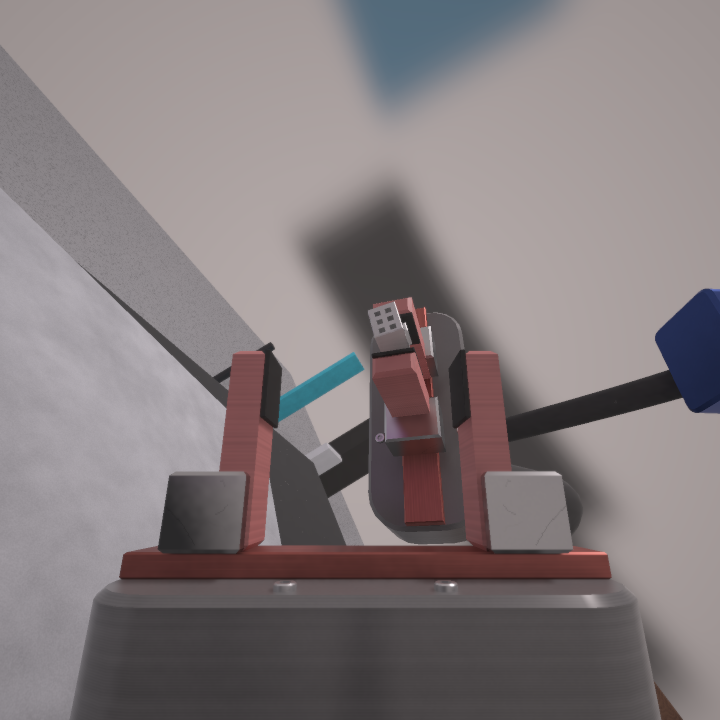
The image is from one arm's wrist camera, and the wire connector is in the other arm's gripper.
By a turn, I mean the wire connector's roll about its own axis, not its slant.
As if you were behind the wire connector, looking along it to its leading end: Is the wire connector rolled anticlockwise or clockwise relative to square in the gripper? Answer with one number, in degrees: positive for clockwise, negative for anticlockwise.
12

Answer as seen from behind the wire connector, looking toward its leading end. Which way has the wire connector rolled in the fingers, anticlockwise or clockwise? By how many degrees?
clockwise, 12°

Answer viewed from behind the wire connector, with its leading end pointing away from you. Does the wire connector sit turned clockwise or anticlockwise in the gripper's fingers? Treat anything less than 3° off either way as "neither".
clockwise
